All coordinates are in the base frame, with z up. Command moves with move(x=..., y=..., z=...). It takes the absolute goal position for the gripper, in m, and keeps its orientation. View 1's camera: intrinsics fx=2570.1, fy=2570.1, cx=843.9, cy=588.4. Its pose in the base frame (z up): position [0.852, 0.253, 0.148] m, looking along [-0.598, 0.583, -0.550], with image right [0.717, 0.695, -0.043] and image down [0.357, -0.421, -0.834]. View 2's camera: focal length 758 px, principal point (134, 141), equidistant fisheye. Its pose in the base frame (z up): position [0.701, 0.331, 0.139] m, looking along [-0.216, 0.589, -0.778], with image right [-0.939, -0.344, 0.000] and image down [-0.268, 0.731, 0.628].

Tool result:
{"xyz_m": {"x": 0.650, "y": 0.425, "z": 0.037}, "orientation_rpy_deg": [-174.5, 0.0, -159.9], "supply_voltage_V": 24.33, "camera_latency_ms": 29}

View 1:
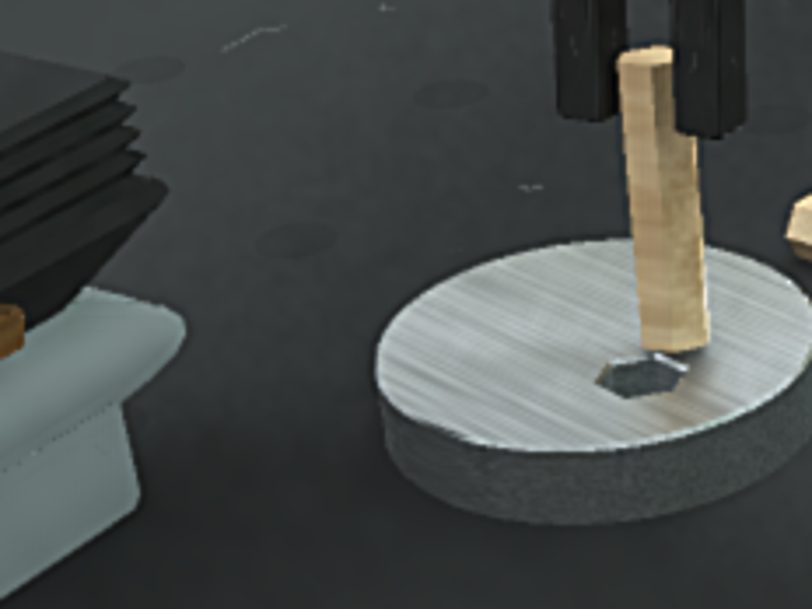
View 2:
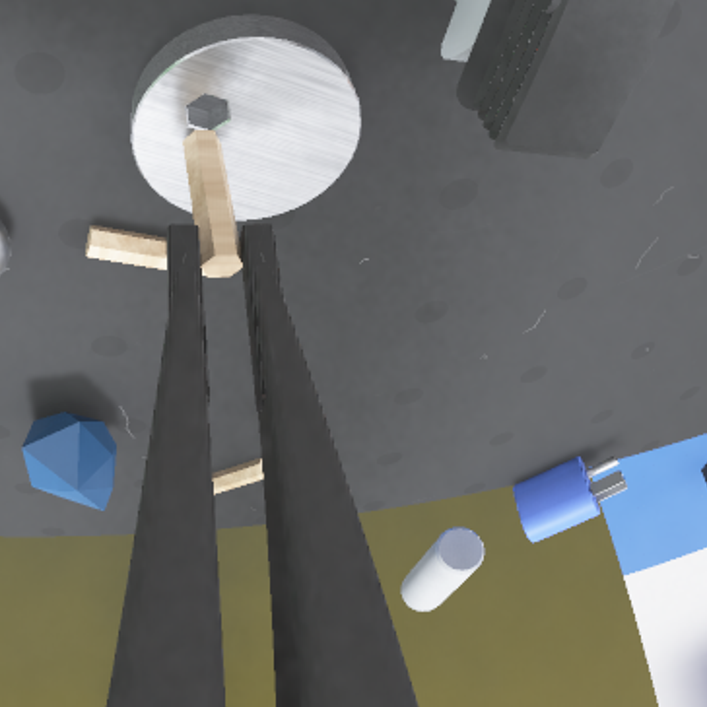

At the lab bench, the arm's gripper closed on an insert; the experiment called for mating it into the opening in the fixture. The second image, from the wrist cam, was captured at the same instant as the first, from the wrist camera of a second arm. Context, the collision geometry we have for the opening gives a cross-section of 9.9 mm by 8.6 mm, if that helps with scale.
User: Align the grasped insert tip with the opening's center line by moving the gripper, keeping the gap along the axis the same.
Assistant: move(x=0.651, y=0.418, z=0.037)

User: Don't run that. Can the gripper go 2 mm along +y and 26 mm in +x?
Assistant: move(x=0.676, y=0.427, z=0.037)

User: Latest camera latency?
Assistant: 29 ms
